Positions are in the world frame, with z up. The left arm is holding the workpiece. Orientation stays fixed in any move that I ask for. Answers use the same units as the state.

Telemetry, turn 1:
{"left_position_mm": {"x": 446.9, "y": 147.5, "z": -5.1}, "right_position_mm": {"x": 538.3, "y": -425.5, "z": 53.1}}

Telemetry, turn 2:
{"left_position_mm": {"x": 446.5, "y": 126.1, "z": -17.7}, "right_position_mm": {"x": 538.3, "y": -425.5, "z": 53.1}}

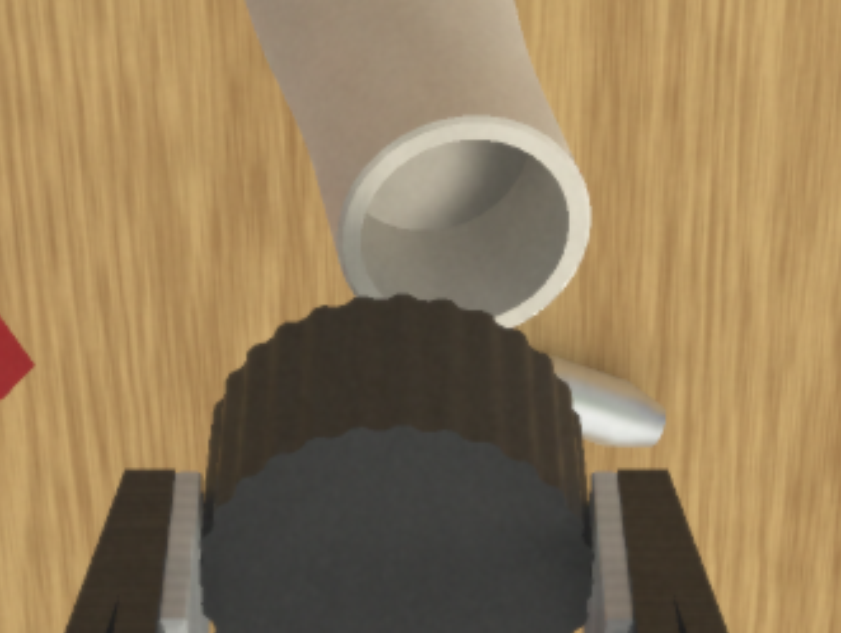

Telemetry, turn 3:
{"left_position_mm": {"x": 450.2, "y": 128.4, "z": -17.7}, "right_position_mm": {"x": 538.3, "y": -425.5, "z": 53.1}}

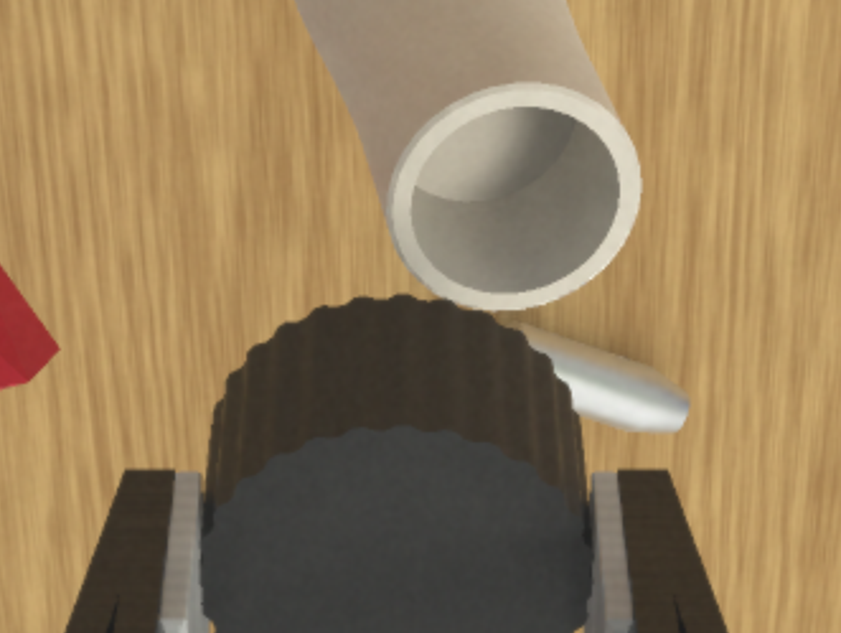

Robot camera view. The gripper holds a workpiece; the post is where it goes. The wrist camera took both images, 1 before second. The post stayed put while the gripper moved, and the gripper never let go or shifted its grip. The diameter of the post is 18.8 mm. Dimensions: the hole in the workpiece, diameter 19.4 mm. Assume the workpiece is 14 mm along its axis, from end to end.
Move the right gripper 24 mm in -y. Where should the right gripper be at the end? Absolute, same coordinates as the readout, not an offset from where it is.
{"x": 538.3, "y": -449.5, "z": 53.1}
